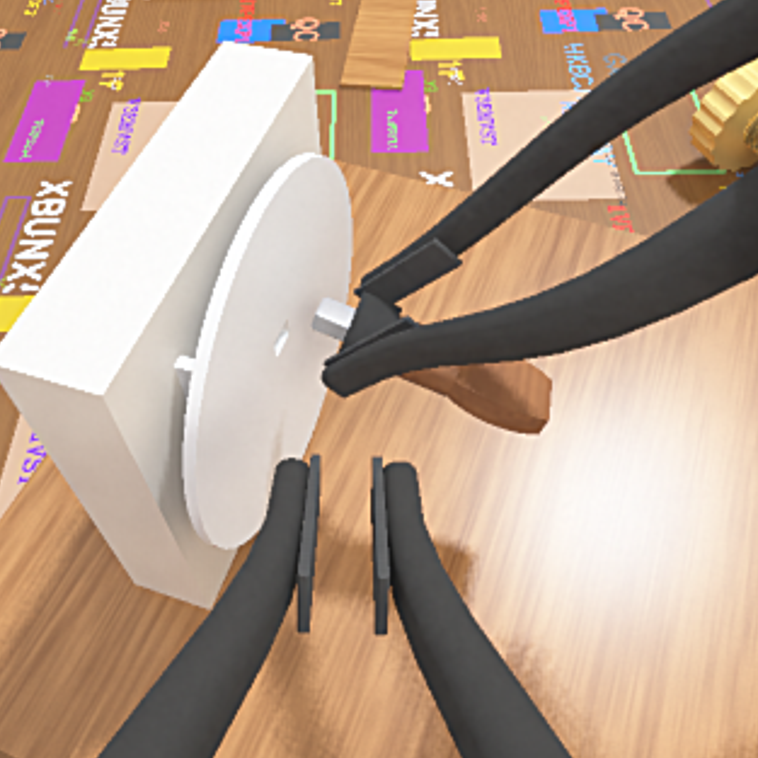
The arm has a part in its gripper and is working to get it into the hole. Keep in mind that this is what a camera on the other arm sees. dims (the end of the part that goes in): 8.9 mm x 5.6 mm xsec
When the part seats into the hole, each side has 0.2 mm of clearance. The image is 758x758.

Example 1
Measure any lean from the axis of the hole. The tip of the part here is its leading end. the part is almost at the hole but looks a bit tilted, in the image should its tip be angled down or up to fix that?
its tip should be angled down.
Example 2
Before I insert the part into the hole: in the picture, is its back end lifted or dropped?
Dropped
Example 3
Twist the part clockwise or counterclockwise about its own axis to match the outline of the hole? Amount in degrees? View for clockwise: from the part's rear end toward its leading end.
Unclear from this view: somewhere between 10.0° counterclockwise and 45.0° counterclockwise. I'd look again from closer, or from another side.
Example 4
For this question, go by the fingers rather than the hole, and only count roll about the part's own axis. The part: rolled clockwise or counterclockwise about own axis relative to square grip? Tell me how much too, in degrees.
Unclear from this view: probably between 39.0° clockwise and 4.0° clockwise. A closer look or another angle would help.
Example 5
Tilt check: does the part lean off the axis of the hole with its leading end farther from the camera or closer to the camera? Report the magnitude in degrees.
Closer, 13.7°
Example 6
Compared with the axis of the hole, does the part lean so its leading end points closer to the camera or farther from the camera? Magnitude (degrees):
Closer, 13.7°
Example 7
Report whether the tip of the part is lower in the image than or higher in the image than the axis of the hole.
Higher
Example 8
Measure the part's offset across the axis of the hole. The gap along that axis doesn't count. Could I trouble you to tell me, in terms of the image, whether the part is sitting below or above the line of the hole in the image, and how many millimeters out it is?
Above, 9 mm
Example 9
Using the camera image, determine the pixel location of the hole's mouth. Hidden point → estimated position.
[281, 337]
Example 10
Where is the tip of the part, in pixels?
[317, 311]
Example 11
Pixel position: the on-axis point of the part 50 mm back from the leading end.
[489, 383]
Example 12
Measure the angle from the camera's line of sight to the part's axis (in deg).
87.7°
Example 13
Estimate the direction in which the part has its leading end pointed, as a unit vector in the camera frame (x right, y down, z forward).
[-0.92, -0.38, -0.01]
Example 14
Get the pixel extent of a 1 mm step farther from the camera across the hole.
1.1
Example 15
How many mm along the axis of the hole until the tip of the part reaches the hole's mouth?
7 mm
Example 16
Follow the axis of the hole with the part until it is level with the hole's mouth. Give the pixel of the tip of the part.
[291, 305]
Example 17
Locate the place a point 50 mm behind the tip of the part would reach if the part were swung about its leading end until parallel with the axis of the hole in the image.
[501, 356]
